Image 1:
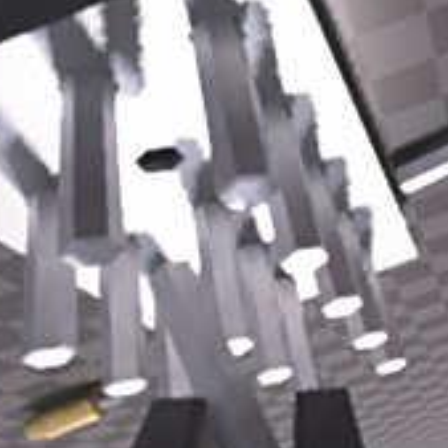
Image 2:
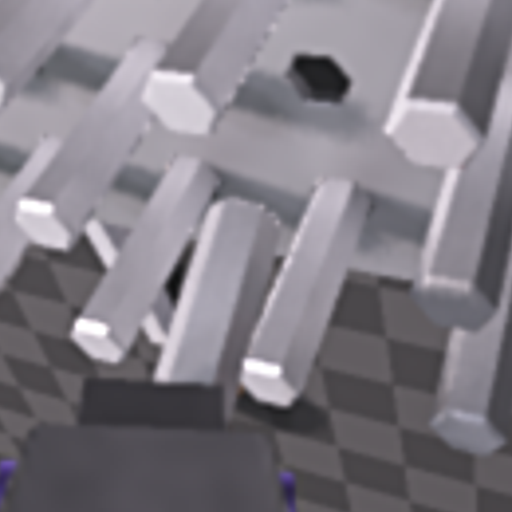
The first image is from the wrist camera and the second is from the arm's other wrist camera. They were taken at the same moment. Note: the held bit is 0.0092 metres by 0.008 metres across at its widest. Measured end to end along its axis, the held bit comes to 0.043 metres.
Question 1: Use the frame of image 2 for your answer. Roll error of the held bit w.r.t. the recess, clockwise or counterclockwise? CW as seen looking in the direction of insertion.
clockwise
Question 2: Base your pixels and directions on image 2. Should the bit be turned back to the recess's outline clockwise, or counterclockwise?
counterclockwise
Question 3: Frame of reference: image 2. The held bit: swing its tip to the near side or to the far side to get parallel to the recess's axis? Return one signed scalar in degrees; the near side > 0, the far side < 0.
-14.1
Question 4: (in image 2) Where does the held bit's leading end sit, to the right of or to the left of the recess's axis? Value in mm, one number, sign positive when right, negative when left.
-1
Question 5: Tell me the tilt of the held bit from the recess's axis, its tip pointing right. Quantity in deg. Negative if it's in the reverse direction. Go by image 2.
-9.2
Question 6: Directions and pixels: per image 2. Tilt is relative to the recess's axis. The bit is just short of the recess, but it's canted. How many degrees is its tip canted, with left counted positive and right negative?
+9.2°
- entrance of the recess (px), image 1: [159, 160]
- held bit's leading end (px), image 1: [170, 273]
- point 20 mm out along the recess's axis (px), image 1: [168, 247]
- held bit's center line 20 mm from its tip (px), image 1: [213, 368]
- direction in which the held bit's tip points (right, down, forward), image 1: [-0.51, -0.60, 0.62]
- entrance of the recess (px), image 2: [318, 80]
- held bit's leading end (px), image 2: [247, 212]
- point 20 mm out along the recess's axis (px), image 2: [267, 185]
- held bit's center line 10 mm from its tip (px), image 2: [223, 293]
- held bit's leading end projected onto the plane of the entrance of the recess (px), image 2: [313, 77]
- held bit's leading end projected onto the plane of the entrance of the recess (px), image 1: [158, 162]
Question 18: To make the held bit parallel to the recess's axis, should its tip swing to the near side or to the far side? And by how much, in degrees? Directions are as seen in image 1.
8.5 deg to the near side
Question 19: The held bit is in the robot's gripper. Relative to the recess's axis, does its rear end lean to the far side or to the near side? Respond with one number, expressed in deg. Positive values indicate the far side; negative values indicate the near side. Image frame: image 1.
-8.5
